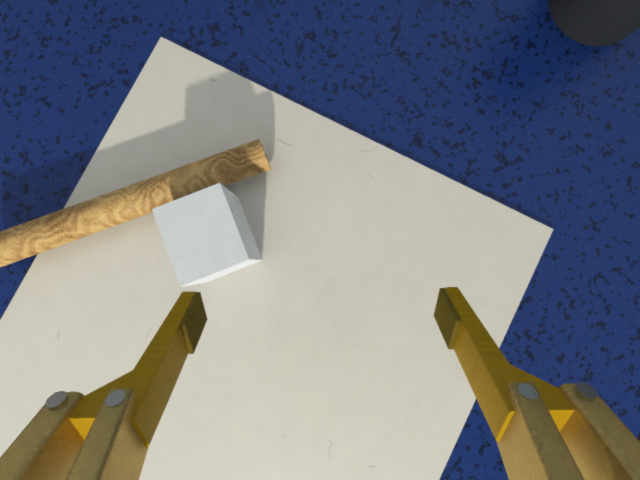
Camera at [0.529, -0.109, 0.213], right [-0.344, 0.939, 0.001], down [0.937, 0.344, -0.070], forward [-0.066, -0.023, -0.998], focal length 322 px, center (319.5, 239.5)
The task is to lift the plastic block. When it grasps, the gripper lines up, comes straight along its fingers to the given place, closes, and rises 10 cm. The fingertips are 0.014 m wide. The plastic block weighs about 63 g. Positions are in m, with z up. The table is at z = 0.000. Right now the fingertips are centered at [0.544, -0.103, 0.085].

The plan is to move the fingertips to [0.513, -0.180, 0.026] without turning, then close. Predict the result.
It's held firmly, and lifts cleanly.

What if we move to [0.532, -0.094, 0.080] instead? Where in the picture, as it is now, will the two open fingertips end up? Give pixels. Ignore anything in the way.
[240, 285] and [463, 282]

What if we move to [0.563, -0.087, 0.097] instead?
[215, 377] and [475, 373]

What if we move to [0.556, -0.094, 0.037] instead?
[243, 320] and [413, 318]

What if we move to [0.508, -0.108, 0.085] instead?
[227, 216] and [454, 212]
